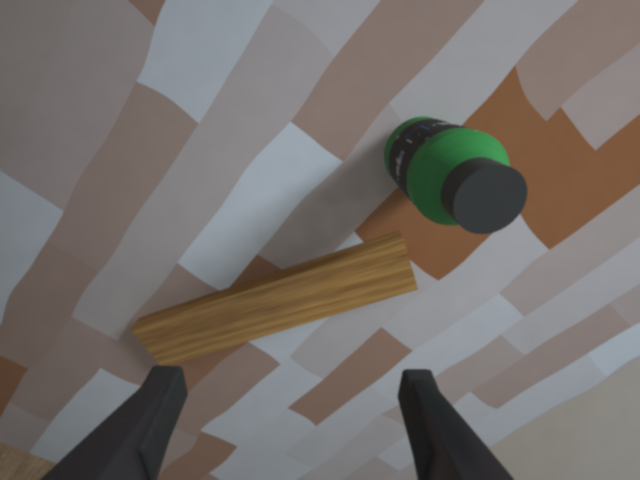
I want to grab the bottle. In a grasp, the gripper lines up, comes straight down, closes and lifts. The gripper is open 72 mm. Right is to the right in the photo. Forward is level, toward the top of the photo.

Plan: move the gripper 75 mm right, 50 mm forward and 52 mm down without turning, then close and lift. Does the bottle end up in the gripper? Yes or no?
Yes

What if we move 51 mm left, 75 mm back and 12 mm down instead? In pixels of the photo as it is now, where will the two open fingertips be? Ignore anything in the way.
(114, 473) and (268, 474)
